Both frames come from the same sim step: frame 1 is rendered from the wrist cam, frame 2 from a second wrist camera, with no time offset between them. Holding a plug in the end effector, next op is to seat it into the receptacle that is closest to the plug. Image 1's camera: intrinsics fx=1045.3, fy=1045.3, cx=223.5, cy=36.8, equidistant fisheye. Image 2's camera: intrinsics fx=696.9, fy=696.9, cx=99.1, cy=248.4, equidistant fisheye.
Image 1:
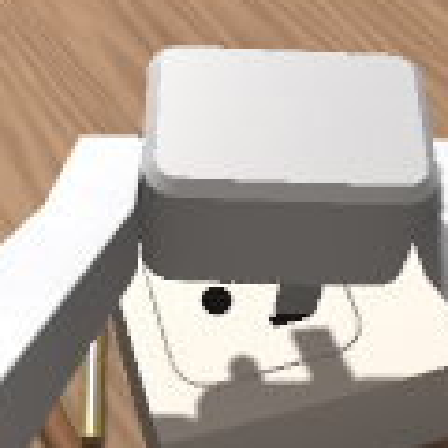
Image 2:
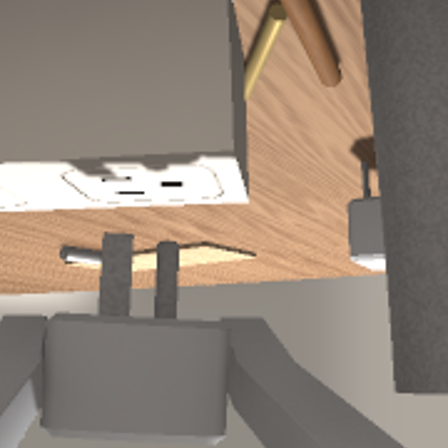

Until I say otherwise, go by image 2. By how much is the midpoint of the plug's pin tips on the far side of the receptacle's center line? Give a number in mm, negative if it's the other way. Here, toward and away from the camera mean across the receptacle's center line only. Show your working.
Image 2: tip at (141,240), receptacle at (145,185)
Image 1: tip at (261,273), receptacle at (250,292)
Let g be the gap along the axis, d the offset away from image 2's camera, and s the offset to the right in image 2
s ≈ -0.8 mm
In image 2 it looks 11.8 mm out along the axis: 0.97 g + 0.25 d = 11.8
In image 1 it looks 3.2 mm out along the axis: 0.49 g + 0.86 d - 0.14 s = 3.2
Solving: g = 13.2 mm, d = -3.9 mm
Final answer: -3.9
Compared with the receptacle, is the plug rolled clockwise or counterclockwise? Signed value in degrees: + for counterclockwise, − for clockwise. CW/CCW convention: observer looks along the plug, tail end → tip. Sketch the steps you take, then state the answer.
Across its tip, its midline runs from (102,238) to (179,243)
Matched to the receptacle, that would run from (104,240) to (179,240)
So it's rolled about 16° clockwise
Final answer: -16
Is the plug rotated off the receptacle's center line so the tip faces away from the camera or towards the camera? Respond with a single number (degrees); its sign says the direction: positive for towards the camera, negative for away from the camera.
-1
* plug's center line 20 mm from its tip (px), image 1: (274,206)
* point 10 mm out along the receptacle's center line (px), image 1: (253,262)
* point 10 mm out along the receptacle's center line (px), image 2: (145,229)
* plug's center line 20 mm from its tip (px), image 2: (136,334)
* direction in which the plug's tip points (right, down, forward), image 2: [0.06, -0.98, 0.18]
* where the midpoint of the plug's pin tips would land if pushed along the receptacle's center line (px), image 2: (141,180)
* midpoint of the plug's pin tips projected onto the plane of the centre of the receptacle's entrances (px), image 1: (256,312)
